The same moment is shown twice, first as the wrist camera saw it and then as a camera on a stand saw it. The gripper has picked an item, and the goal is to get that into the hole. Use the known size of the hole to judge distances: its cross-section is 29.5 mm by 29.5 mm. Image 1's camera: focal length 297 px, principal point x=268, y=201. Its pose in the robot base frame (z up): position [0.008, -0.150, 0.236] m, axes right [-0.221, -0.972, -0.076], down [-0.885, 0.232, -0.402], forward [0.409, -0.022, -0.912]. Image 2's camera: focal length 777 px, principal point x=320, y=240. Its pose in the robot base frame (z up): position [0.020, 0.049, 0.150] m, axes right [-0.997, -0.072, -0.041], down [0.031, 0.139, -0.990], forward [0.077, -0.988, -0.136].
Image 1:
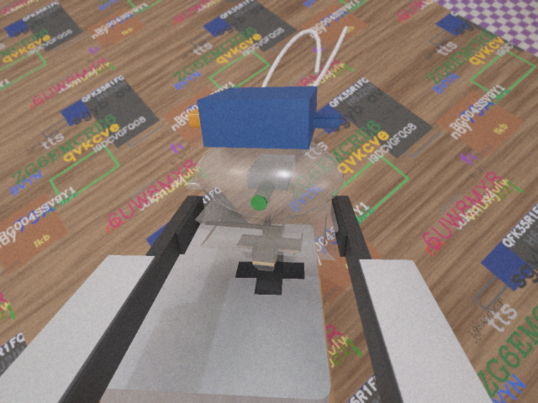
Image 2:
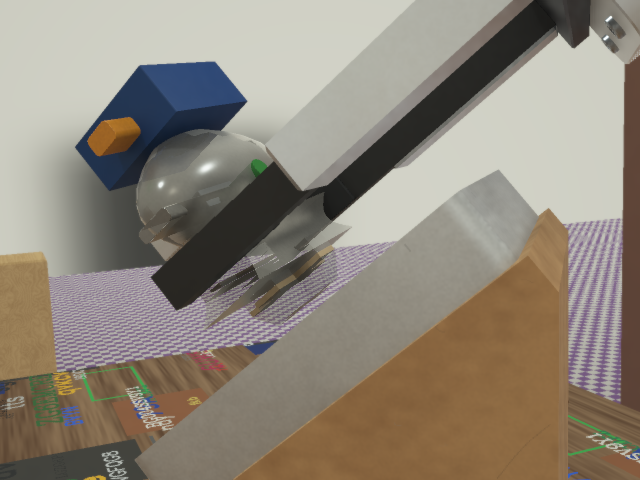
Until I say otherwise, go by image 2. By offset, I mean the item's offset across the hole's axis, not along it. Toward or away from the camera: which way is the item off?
Away from the camera
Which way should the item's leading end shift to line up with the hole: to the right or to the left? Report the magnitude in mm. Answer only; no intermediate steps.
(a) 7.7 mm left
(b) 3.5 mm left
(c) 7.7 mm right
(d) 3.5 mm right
d
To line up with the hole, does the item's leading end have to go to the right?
yes
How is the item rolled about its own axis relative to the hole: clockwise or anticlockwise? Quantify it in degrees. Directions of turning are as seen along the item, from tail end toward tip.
clockwise, 8.0°
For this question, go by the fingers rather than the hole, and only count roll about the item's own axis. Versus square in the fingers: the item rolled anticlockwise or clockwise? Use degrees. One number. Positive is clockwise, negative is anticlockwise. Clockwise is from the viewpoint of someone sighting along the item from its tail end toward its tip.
+8.0
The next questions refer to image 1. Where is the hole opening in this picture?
x=270, y=269
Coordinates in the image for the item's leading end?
x=270, y=256
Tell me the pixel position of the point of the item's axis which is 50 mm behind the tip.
x=265, y=145
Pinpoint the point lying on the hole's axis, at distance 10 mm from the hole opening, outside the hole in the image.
x=269, y=251
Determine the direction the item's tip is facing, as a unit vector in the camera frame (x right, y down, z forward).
[0.04, 0.89, 0.46]
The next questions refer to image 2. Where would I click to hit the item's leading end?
x=308, y=302
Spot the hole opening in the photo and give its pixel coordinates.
x=329, y=306
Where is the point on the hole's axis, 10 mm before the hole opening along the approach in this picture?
x=304, y=276
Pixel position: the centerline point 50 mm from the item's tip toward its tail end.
x=189, y=155
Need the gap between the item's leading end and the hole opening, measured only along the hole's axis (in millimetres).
4.4 mm
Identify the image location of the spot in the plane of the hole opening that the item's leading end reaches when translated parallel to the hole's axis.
x=318, y=315
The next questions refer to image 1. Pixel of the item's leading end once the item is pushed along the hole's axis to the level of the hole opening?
x=271, y=264
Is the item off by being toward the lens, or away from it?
Away from the lens, 3.7 mm.
